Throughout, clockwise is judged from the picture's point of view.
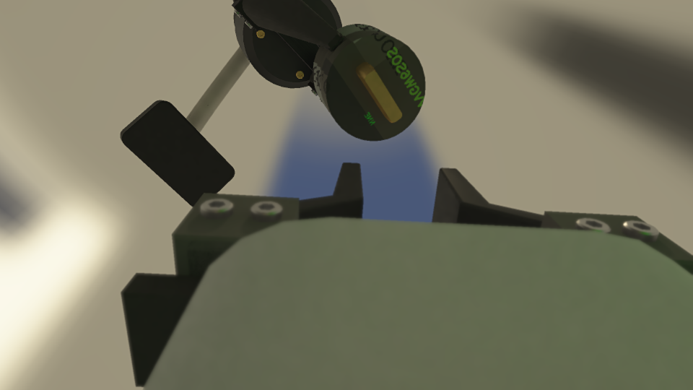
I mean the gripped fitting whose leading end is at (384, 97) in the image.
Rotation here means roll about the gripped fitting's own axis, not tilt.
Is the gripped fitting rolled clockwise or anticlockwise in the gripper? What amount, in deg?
clockwise, 7°
